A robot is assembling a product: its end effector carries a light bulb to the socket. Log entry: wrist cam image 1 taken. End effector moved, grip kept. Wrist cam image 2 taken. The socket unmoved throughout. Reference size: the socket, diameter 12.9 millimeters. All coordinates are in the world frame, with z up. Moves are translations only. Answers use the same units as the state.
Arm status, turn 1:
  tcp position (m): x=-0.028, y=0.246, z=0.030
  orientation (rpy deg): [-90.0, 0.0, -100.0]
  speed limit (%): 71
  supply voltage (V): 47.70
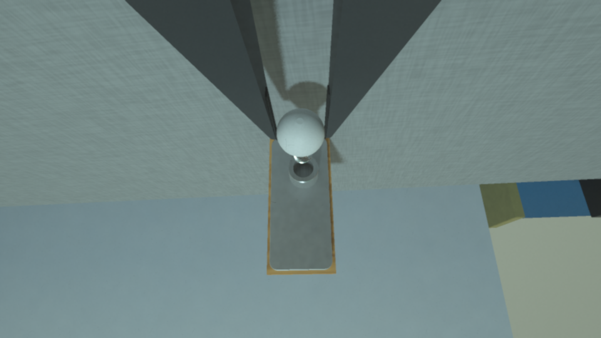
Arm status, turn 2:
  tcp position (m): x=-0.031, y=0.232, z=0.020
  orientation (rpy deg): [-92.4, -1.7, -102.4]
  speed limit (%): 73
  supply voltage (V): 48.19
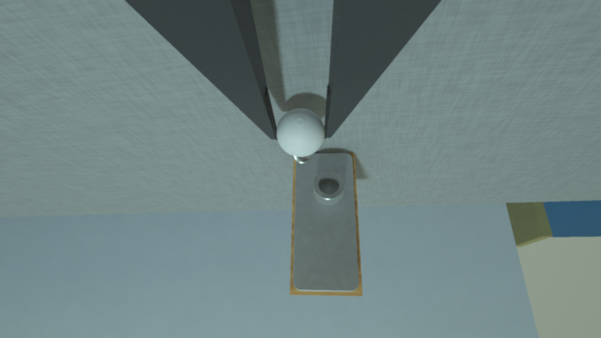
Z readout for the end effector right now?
0.020
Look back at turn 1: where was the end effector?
x=-0.028, y=0.246, z=0.030
